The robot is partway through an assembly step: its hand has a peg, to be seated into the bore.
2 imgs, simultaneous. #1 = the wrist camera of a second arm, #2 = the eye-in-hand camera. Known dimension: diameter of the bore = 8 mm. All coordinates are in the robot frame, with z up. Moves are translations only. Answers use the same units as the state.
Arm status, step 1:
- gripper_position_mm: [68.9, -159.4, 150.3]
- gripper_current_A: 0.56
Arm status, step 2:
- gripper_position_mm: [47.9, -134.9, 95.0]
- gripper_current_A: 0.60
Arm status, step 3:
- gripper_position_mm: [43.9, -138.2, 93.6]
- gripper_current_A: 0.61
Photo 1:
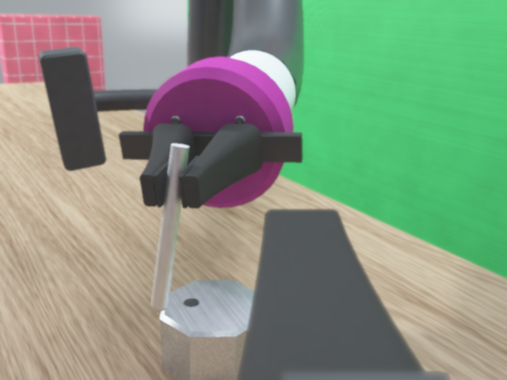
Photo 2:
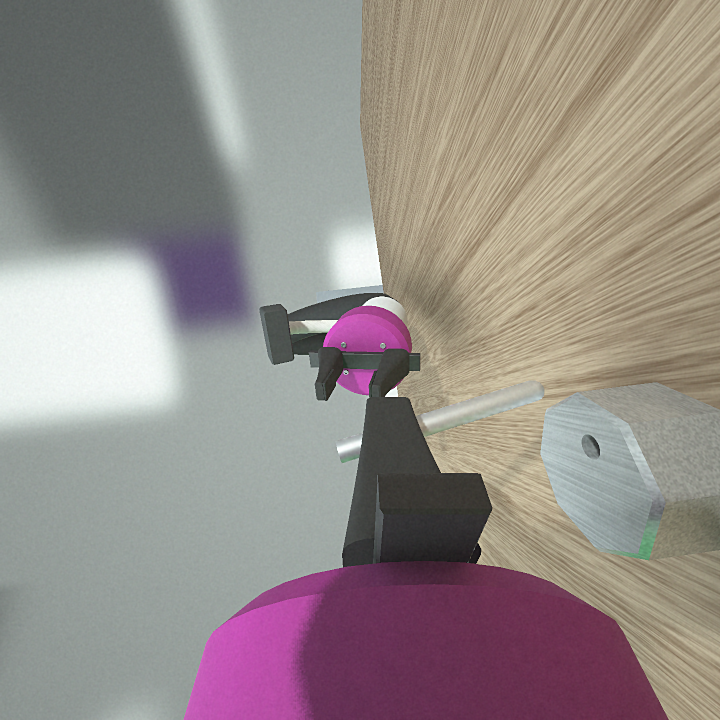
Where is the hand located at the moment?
[43.9, -138.2, 93.6]

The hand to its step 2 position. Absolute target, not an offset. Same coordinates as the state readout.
[47.9, -134.9, 95.0]
